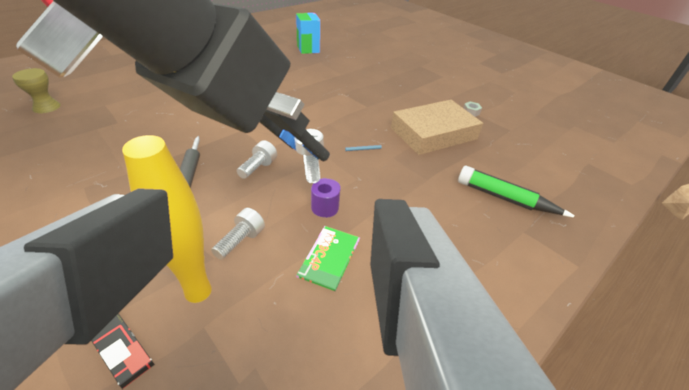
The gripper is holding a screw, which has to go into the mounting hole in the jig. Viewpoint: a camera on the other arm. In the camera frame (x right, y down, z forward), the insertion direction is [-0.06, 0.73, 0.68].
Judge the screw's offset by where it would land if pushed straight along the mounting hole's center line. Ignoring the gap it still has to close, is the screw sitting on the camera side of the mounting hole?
No
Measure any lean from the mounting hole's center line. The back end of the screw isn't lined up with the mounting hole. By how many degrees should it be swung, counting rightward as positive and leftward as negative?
+5°
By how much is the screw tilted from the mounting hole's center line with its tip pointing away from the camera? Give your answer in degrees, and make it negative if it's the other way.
-4
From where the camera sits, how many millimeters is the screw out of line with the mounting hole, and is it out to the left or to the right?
10 mm, to the left
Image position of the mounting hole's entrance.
(324, 188)
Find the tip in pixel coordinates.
(313, 179)
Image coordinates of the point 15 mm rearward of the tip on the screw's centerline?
(311, 164)
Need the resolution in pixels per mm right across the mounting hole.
1.2
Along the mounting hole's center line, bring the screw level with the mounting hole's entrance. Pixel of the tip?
(313, 181)
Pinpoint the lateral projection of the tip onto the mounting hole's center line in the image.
(324, 186)
